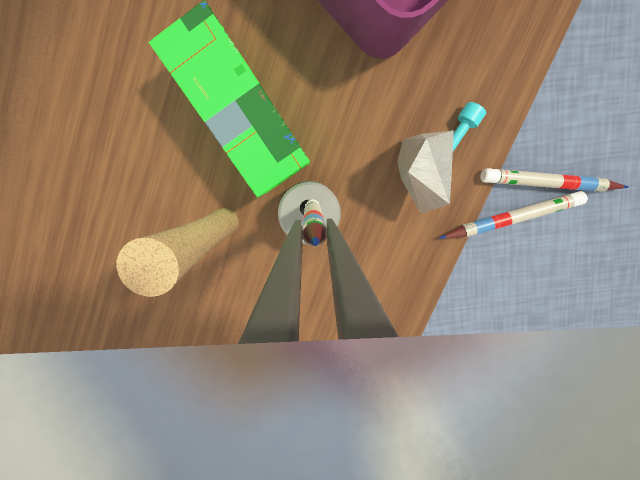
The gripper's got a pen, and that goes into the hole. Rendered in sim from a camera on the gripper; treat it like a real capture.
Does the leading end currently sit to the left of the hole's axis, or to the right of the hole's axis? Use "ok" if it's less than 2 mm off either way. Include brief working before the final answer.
Leading end at [312, 207], hole at [308, 208]
Gap along the axis ≈ 0.2 mm
Pushed straight in, it lands at [312, 207]
Its miss has a component of 4.4 px right
Scale that way ≈ 1.5 px/mm
Offset = 4.4 / 1.5 = 2.9 mm
Answer: right
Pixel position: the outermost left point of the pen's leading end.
[306, 207]
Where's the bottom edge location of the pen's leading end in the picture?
[312, 213]
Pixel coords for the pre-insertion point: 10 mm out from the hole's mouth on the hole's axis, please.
[308, 209]
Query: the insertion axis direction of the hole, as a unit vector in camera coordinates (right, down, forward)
[-0.02, -0.21, 0.98]
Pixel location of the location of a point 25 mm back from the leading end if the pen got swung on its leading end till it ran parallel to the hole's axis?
[312, 211]
